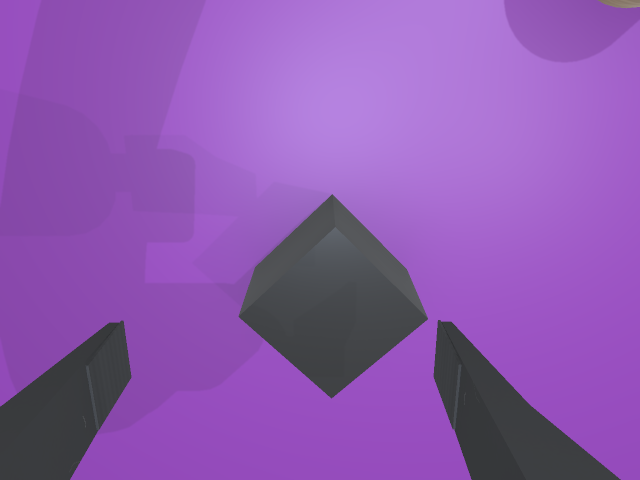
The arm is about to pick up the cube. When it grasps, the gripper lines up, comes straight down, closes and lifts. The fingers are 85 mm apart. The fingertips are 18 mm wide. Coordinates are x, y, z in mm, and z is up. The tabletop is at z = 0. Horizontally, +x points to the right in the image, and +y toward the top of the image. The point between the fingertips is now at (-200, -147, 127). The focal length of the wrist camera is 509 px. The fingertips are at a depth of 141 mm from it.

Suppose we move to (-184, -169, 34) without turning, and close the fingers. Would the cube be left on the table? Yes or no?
No

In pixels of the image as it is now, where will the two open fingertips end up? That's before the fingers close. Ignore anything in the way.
(240, 287) and (424, 286)

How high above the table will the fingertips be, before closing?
34 mm
